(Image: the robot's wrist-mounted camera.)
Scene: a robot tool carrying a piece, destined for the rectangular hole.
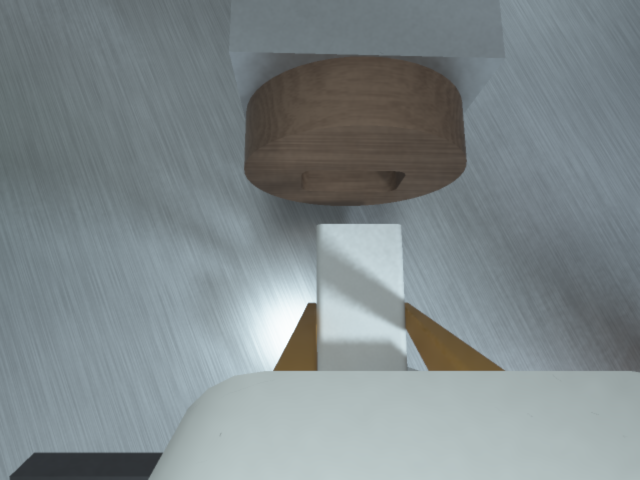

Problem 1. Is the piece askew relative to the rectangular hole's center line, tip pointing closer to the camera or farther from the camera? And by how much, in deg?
0.0°
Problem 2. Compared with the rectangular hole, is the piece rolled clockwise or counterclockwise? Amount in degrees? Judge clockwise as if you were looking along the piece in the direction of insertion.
2.2° counterclockwise
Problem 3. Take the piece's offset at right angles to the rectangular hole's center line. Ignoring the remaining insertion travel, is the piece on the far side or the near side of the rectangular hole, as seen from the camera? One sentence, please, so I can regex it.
It is on the far side.
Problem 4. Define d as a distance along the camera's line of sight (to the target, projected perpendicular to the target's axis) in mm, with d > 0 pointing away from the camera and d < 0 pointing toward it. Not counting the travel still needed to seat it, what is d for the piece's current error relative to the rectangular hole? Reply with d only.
17.4
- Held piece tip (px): (357,229)
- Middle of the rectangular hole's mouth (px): (351,181)
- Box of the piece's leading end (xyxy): [316, 224, 402, 234]
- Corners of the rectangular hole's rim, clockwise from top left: (301,169), (408,171), (394,191), (301,190)
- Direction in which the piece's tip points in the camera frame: [0.00, -0.98, 0.21]
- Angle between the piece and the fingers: 70.3°
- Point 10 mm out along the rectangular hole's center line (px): (351,211)
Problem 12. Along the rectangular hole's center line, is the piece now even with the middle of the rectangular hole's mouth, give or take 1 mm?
No
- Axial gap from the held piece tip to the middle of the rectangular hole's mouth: 11.7 mm
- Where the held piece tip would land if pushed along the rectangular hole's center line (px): (356,197)
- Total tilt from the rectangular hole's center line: 0.0°
